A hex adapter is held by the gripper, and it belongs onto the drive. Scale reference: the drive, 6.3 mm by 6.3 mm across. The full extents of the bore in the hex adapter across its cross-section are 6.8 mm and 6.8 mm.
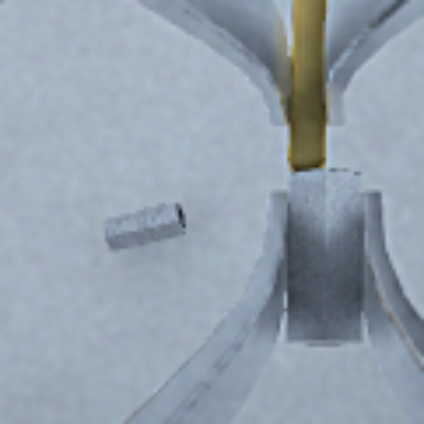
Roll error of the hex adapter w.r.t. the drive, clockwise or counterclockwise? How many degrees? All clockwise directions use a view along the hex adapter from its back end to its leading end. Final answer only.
1° clockwise

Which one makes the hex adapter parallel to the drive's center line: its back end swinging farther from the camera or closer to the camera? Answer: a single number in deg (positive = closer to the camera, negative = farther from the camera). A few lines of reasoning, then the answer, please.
If it were straight, the hex adapter would be seen about 70° from end-on
It's seen about 75° from end-on
Its back end leans 75 - 70 = 5° farther from the camera, so its leading end points closer to the camera
Answer: 5

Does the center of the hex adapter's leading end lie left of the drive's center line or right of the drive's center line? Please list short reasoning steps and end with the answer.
Leading end at (325, 177), drive at (307, 171)
Gap along the axis ≈ 1.1 mm
Pushed straight on, it lands at (325, 171)
Its miss has a component of 18.5 px right
Scale that way ≈ 5.95 px/mm
Offset = 18.5 / 5.95 = 3.1 mm
Answer: right

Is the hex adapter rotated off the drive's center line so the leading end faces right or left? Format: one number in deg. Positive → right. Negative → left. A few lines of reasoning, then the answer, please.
Leading end at (325, 177)
20 mm back along its center line: (324, 294)
If it were straight, that would be at (324, 292)
The difference has a component of 0.9 px right
At about 6.3 px/mm, that's 0.9 / 6.3 = 0.1 mm
Its back end leans asin(0.1 / 20) = 0° that way
Answer: 0

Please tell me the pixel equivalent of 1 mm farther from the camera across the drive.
2.0

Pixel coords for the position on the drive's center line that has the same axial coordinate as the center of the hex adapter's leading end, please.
(307, 177)

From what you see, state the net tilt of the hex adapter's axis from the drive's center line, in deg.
5
